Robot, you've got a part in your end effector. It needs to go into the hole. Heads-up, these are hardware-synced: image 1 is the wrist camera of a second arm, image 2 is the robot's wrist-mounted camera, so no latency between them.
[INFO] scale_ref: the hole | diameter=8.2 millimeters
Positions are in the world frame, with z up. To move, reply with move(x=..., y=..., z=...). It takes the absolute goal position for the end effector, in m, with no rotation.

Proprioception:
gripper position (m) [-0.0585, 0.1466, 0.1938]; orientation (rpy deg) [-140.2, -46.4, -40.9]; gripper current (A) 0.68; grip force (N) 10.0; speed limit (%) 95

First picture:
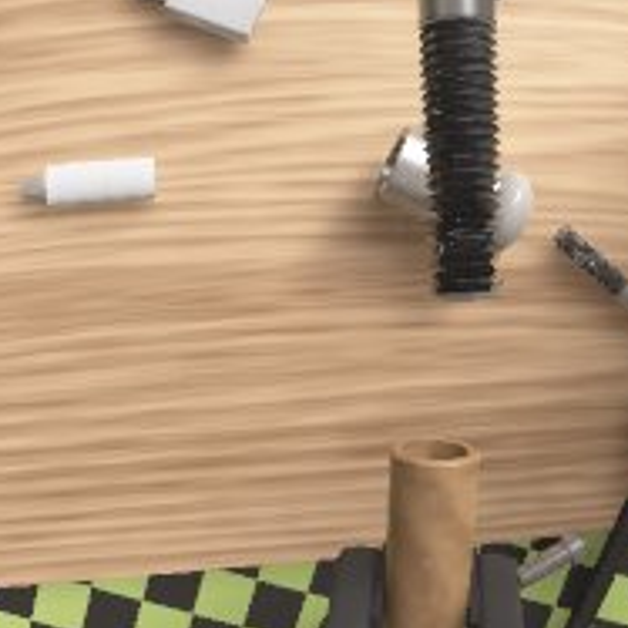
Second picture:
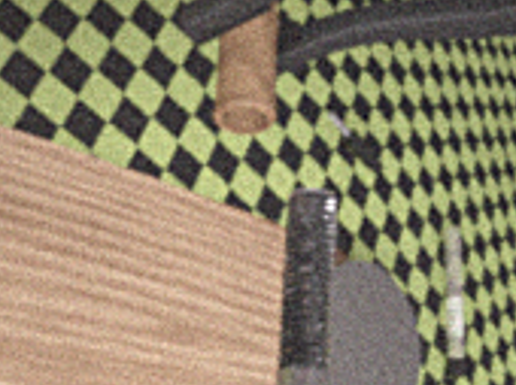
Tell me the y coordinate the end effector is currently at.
0.1466

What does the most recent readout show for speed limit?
95%
